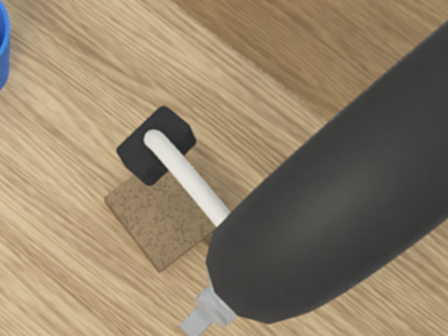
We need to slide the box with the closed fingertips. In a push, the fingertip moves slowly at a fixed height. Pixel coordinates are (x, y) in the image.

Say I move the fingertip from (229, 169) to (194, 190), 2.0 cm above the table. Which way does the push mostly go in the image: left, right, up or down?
left

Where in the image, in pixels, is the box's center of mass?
(168, 207)

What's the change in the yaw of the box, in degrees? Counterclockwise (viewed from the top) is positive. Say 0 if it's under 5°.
0
